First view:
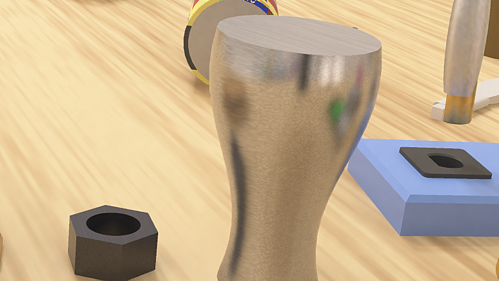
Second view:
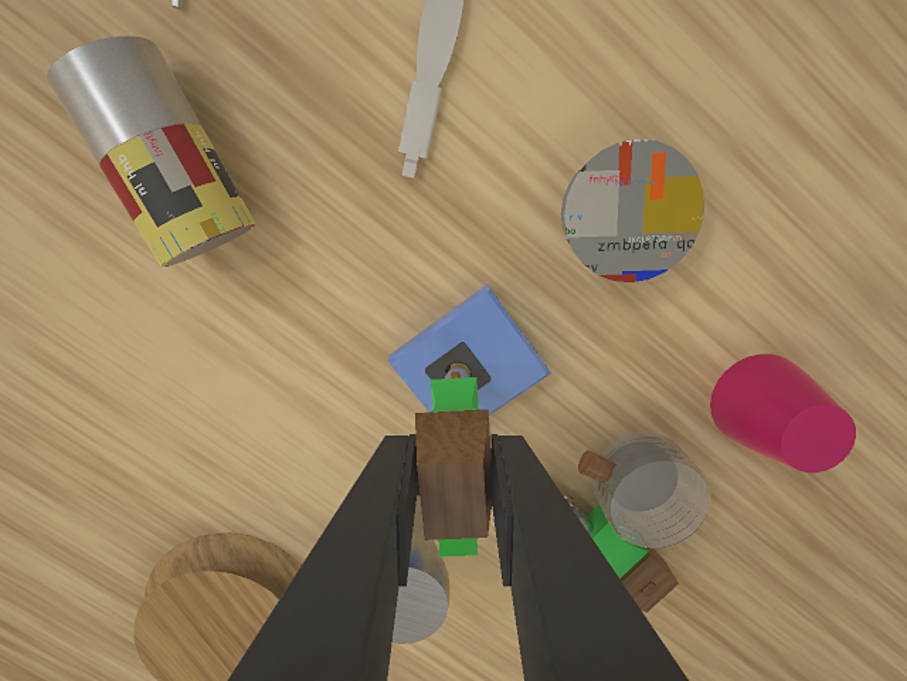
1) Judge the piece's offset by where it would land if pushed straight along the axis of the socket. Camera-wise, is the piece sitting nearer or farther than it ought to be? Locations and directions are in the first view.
farther

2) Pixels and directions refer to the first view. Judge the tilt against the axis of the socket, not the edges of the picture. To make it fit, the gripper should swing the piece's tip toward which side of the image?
Left

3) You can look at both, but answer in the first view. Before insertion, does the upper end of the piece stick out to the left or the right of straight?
left
